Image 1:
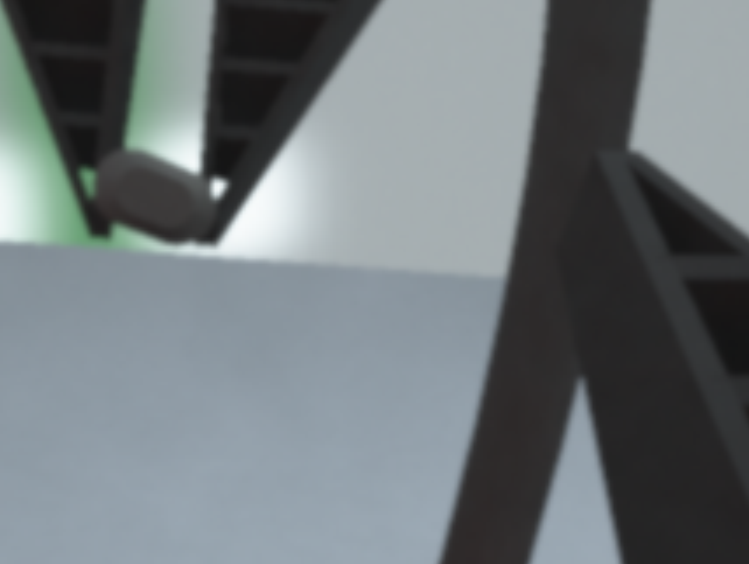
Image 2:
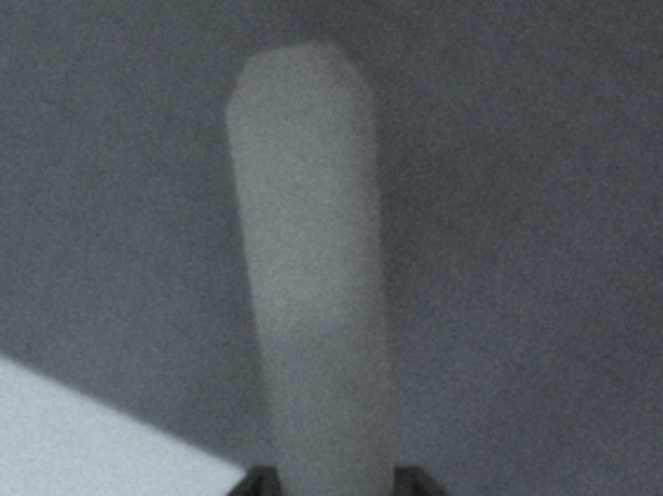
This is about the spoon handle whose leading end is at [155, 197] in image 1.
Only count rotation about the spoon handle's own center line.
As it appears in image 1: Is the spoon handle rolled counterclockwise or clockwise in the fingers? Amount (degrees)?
18° clockwise
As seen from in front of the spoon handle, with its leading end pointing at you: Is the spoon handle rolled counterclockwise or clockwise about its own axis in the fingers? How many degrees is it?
18° clockwise
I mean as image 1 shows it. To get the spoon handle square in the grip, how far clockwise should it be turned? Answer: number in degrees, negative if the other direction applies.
-18
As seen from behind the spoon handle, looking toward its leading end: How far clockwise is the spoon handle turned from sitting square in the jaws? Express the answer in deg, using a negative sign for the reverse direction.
-18
